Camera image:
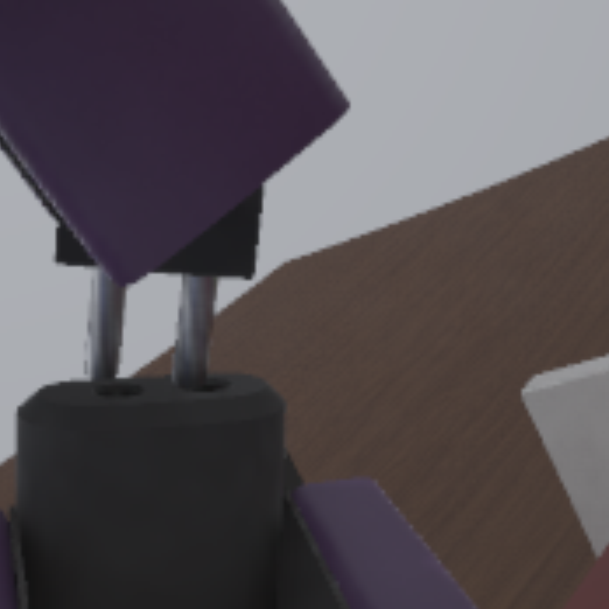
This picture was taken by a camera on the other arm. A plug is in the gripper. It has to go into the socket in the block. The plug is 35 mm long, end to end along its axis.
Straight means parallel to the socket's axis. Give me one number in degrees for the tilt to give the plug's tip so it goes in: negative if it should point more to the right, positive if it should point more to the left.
-5°
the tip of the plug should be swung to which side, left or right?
right
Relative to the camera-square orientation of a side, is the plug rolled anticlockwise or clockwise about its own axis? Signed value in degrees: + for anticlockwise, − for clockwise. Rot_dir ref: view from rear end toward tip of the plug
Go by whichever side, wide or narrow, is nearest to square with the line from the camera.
-2
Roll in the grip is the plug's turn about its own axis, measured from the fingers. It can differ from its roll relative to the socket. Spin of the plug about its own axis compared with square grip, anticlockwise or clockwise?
clockwise
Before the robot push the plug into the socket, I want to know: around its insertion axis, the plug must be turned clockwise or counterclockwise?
Counterclockwise
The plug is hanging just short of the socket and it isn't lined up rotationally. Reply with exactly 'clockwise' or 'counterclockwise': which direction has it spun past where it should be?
clockwise
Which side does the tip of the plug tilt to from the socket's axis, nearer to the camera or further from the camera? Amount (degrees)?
further, 15 degrees
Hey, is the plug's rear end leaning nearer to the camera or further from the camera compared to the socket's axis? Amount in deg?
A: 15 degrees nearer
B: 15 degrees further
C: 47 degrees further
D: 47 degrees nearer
A
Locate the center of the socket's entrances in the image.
(162, 387)
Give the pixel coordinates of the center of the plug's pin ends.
(145, 376)
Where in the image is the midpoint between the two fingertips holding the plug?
(181, 165)
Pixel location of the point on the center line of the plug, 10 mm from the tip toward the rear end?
(154, 279)
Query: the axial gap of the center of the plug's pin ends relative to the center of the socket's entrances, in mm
0.9 mm
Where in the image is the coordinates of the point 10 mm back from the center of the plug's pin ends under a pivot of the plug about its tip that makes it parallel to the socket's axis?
(146, 271)
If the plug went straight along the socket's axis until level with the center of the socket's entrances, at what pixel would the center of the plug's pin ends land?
(144, 386)
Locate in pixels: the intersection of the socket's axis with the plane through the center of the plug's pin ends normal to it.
(162, 377)
